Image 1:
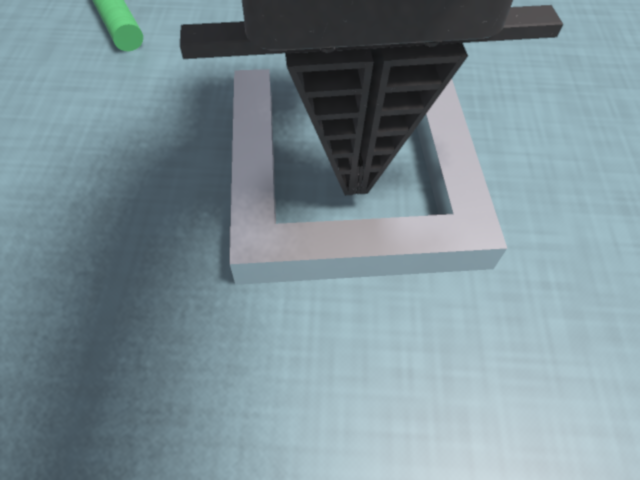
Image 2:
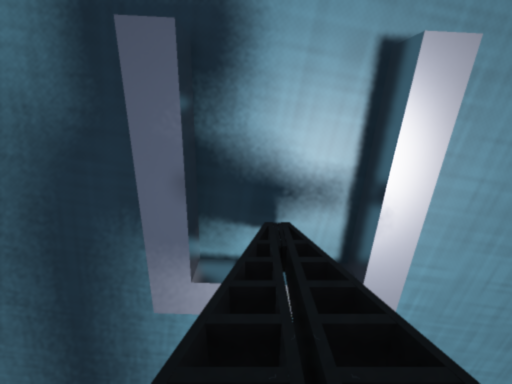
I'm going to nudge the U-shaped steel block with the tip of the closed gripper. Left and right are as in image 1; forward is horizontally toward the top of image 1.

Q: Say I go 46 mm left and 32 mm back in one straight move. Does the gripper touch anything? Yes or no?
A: Yes
